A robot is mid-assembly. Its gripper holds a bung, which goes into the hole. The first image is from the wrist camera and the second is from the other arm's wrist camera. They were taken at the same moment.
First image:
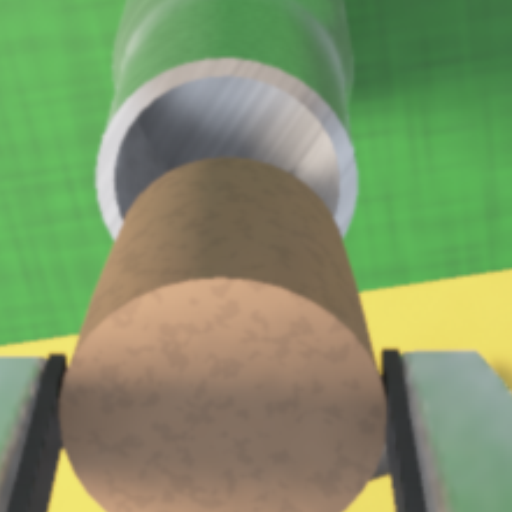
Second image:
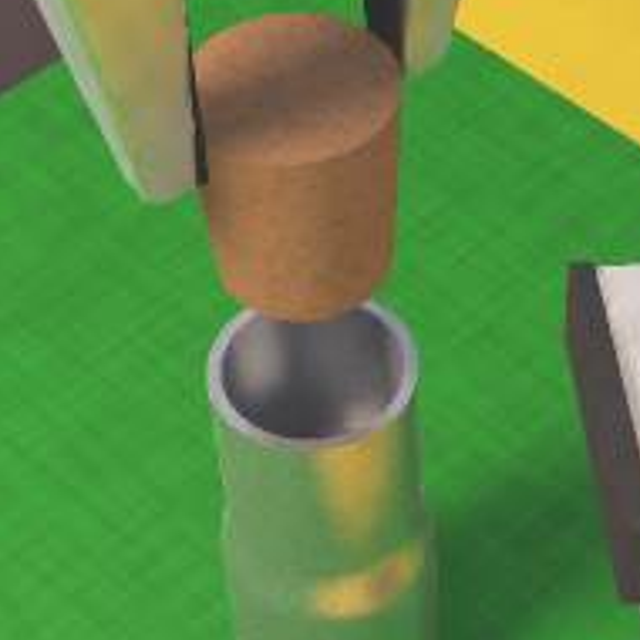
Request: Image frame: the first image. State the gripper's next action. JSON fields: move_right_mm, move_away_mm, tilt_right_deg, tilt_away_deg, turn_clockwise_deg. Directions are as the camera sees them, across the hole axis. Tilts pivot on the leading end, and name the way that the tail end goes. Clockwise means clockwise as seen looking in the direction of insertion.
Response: {"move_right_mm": -0.8, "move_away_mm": 0.8, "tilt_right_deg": 0, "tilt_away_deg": 0, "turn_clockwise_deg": 0}
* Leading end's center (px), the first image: (230, 265)
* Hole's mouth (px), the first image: (227, 186)
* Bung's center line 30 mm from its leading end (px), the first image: (224, 412)
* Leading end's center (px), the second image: (305, 255)
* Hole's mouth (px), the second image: (312, 366)
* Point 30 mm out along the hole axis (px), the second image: (300, 229)
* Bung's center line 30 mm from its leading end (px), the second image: (291, 98)
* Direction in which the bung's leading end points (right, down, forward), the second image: [0.03, 0.64, 0.76]
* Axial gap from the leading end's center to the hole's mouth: 24 mm
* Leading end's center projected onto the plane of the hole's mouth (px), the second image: (314, 361)
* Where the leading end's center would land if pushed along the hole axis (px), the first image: (234, 181)
